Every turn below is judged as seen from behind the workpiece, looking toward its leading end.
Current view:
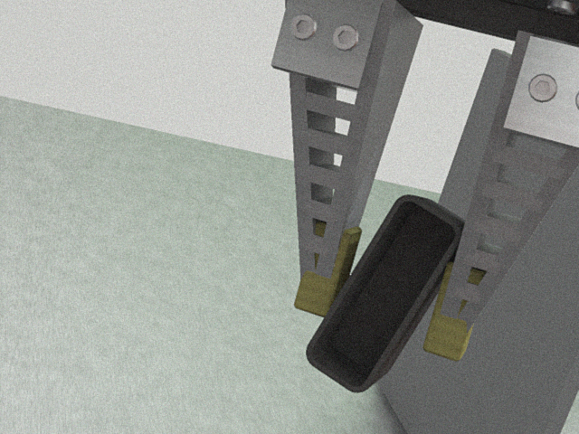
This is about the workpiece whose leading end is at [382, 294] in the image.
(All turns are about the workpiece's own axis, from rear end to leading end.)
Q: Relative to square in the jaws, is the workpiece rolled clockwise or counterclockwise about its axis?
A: Counterclockwise

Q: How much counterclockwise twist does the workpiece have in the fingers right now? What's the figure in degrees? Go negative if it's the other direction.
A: 15
